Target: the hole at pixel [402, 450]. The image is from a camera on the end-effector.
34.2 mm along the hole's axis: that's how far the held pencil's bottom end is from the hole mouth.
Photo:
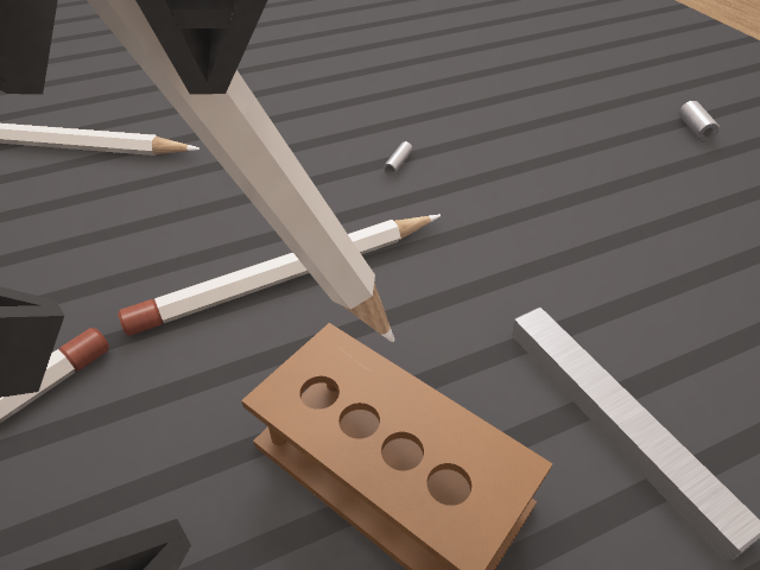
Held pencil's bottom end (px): (392, 340)
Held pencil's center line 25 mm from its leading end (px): (344, 276)
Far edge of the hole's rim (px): (403, 431)
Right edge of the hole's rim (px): (424, 451)
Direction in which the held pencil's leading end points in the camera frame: [0.37, 0.54, 0.76]
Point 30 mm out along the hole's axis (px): (406, 379)
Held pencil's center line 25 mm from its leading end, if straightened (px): (394, 254)
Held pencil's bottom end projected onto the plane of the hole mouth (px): (390, 424)
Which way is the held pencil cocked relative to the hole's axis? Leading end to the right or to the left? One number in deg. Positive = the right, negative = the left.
21
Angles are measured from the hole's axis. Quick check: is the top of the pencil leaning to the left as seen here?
Yes.
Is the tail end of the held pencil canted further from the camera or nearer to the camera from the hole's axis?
Nearer
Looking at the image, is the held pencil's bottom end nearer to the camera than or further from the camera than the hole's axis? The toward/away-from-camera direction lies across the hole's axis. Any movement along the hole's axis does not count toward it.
Further
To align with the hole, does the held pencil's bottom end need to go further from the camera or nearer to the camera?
Nearer
